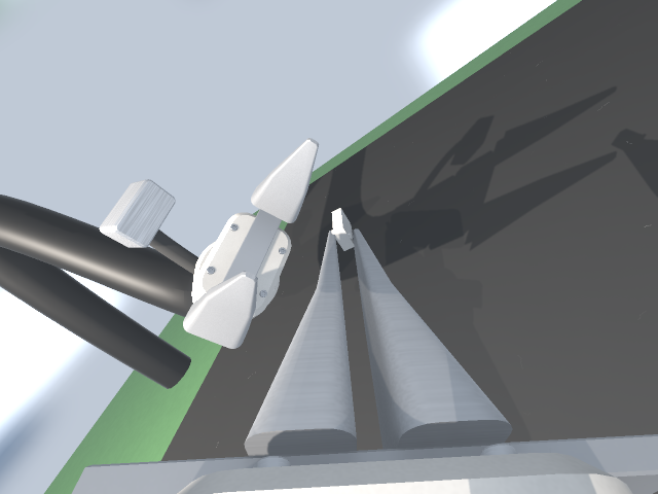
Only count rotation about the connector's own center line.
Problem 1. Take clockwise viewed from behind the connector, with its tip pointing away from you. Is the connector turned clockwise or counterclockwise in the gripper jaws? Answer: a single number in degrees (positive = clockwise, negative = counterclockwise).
-28

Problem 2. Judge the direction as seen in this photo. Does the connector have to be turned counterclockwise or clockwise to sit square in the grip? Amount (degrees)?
clockwise, 28°
